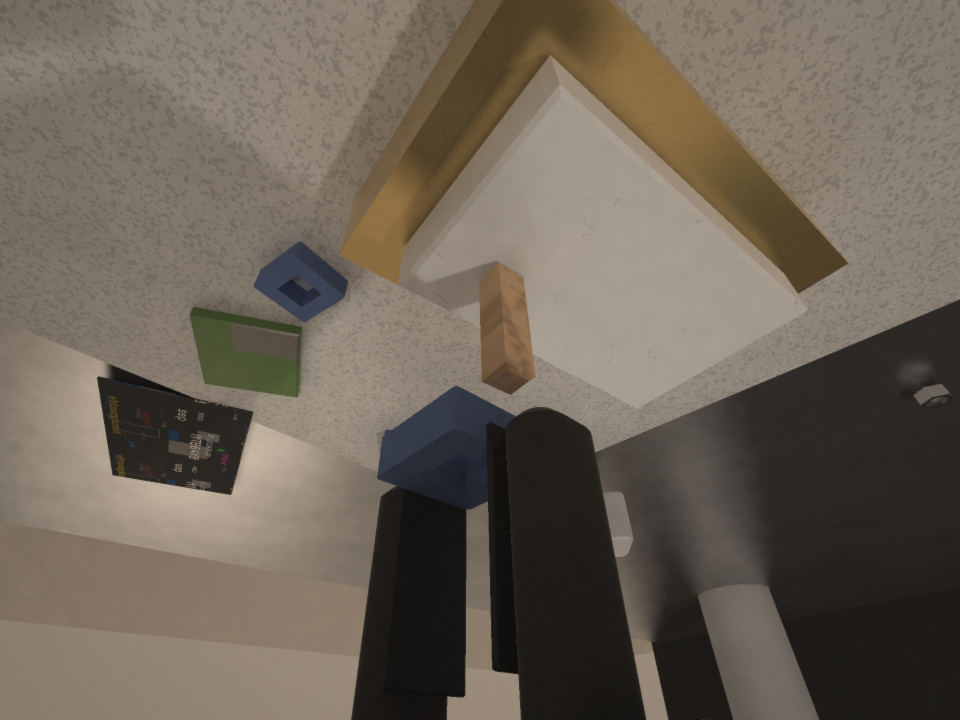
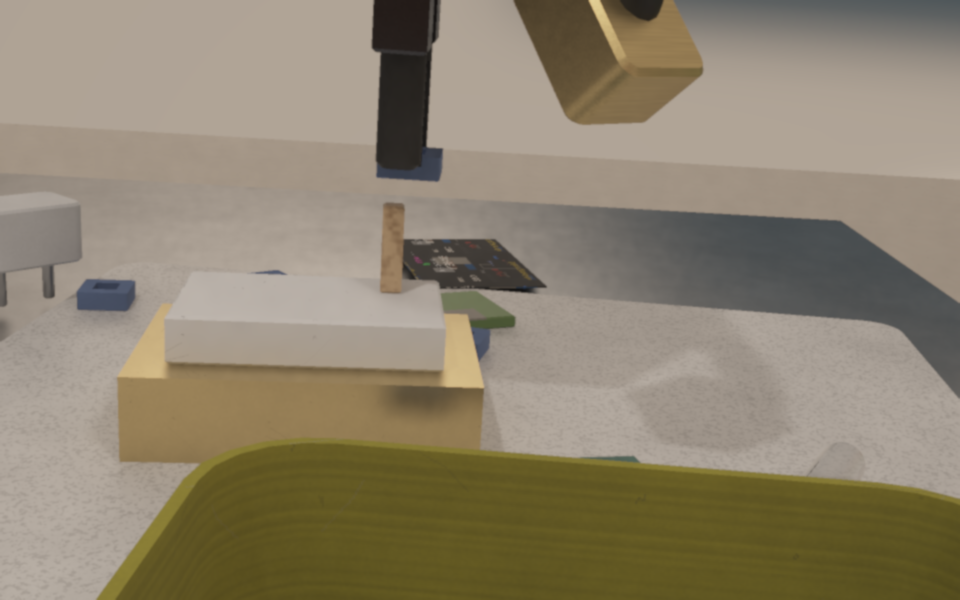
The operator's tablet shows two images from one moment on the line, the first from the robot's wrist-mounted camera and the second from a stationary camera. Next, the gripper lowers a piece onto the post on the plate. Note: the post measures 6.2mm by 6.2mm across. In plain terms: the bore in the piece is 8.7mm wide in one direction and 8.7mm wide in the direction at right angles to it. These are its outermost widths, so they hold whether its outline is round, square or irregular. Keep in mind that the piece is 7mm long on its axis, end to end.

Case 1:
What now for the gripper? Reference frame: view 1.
Turn the piece 5° counterclockwise, as seen from its rear end. Shift the piece 0.75 cm right and 0.24 cm toward the camera. Then push it straight on.

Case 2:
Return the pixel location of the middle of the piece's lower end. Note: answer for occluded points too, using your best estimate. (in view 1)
(462, 433)

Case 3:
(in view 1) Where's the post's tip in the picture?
(508, 382)

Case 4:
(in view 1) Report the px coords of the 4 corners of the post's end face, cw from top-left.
(488, 384), (506, 369), (529, 380), (510, 394)

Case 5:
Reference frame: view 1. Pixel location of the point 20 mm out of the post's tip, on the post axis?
(517, 500)

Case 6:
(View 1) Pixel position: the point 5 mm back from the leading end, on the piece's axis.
(462, 462)

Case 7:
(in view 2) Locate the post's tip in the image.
(394, 204)

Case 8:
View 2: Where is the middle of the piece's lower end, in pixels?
(409, 174)

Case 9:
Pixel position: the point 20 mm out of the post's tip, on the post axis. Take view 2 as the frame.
(396, 135)

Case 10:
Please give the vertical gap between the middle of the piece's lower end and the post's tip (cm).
0.78

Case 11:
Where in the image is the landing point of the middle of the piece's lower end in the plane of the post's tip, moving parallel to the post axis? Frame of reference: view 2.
(408, 200)

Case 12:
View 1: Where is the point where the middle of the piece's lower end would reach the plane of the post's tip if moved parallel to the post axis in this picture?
(463, 393)
